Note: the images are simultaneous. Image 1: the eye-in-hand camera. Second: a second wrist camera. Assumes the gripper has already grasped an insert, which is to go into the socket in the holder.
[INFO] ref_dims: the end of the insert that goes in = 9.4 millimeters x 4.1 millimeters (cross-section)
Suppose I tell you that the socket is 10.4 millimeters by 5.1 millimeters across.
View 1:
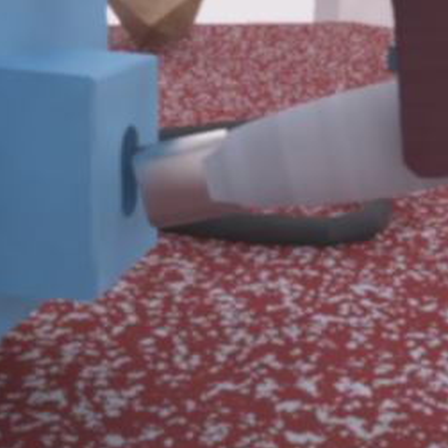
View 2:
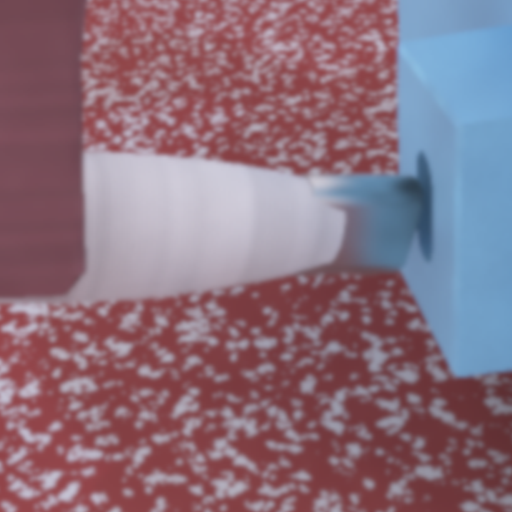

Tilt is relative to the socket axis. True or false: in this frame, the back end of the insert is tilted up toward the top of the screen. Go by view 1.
True

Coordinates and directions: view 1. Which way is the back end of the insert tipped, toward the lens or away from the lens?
Away from the lens

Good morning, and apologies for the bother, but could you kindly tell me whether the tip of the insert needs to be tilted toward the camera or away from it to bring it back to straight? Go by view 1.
Away

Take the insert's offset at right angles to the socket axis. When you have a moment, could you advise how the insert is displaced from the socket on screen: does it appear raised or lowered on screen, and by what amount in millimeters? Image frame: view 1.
Lowered, 2 mm
